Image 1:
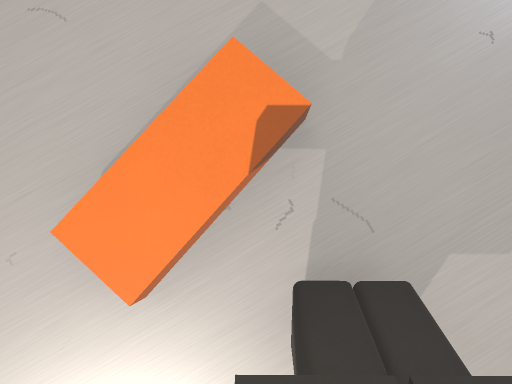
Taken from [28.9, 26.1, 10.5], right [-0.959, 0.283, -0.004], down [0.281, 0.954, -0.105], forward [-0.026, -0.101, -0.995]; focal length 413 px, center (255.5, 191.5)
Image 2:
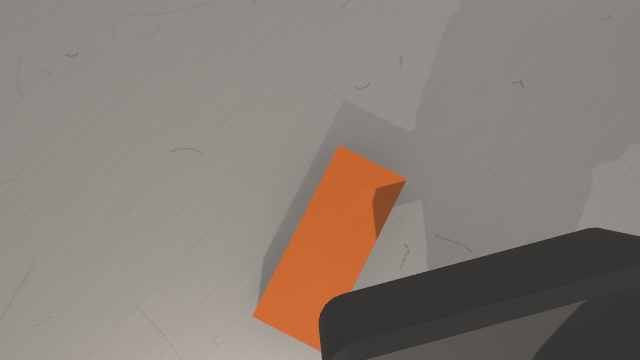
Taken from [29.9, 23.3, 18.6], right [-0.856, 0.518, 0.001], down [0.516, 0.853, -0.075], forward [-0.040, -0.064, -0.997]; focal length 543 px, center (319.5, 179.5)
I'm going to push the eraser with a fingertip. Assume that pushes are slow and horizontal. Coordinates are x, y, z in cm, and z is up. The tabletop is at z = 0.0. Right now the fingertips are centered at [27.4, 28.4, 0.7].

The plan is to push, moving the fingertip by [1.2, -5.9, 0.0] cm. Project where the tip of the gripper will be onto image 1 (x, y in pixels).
[229, 89]

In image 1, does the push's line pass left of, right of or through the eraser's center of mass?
Right of it

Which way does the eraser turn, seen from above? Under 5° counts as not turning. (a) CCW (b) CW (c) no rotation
a

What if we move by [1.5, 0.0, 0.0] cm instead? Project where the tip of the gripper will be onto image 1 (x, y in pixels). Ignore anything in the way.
[287, 330]

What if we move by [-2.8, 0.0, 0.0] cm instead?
[462, 277]

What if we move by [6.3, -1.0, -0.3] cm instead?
[79, 347]

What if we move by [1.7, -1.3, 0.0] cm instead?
[260, 276]
